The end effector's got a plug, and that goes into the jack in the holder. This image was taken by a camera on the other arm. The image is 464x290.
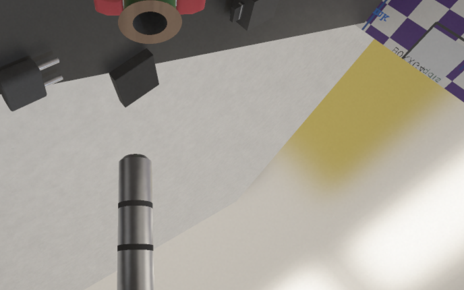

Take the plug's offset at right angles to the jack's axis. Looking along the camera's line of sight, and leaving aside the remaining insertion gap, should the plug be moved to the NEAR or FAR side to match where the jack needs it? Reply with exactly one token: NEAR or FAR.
NEAR

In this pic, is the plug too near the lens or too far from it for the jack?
Too far

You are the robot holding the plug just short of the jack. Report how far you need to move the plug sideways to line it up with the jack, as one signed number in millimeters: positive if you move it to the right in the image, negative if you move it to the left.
+2.9 mm

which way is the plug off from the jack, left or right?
left

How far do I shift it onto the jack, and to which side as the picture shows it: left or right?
2.9 mm to the right
